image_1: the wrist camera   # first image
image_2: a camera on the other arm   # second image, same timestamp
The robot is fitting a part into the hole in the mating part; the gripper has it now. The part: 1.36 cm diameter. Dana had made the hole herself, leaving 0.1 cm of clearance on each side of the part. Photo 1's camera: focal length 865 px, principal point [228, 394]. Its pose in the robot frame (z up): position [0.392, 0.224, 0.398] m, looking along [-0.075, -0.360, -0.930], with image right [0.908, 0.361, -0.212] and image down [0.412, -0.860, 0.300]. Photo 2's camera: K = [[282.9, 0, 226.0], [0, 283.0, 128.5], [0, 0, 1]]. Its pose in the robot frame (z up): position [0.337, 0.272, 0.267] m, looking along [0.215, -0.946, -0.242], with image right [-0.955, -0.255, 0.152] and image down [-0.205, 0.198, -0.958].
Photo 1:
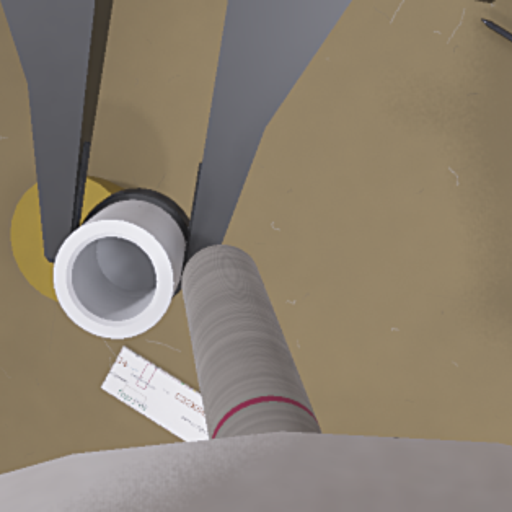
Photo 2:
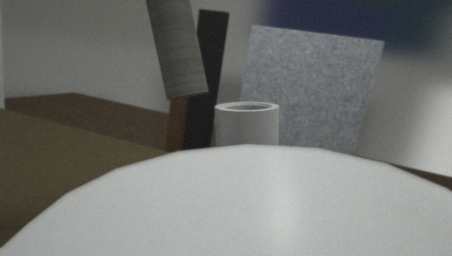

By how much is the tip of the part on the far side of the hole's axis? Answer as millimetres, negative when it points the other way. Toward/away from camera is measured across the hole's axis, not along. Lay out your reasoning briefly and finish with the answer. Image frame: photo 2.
Photo 2: tip at [187, 96], hole at [246, 106]
Photo 1: tip at [220, 282], hole at [113, 280]
Let g be the gap along the axis, d the offset away from photo 2's camera, and s the offset to the right in photo 2
s ≈ -19.4 mm
In photo 2 it looks 3.4 mm out along the axis: 0.99 g + 0.14 d + 0.01 s = 3.4
In photo 1 it looks -11.2 mm out along the axis: 0.28 g + 0.79 d + 0.54 s = -11.2
Solving: g = 4.0 mm, d = -2.3 mm
So: -2.3
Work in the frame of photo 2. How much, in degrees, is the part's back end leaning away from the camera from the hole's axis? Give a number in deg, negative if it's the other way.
9
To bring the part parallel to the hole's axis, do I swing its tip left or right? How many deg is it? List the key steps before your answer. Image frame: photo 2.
Tip at [187, 96]
20 mm back along its center line: [175, 34]
If it were straight, that would be at [184, 31]
The difference has a component of 11.0 px left
At about 3.2 px/mm, that's 11.0 / 3.2 = 3.4 mm
Its back end leans asin(3.4 / 20) = 10° that way, so its tip points right
So: 10 deg left
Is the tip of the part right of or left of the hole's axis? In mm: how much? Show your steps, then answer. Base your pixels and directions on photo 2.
Tip at [187, 96], hole at [246, 106]
Gap along the axis ≈ 4.1 mm
Pushed straight in, it lands at [188, 108]
Its miss has a component of 58.2 px left
Scale that way ≈ 3.0 px/mm
Offset = 58.2 / 3.0 = 19.4 mm
So: 19.4 mm left
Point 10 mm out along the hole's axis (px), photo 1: [103, 293]
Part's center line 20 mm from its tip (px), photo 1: [234, 331]
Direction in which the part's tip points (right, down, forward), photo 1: [-0.11, -0.49, 0.86]
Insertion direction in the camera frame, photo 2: [0.02, 0.97, 0.22]
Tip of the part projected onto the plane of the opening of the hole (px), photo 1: [221, 276]
